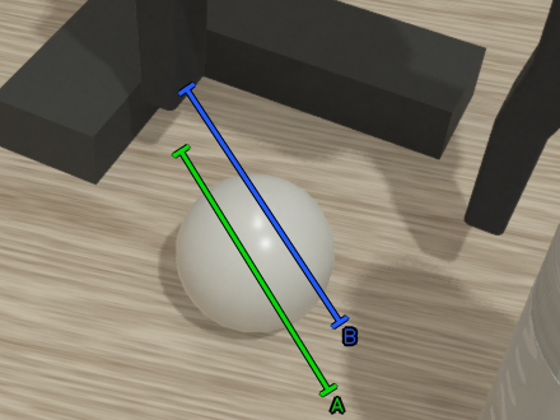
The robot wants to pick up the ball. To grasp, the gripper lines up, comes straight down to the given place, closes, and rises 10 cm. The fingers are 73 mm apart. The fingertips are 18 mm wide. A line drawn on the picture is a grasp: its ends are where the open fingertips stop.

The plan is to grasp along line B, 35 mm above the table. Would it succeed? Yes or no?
No
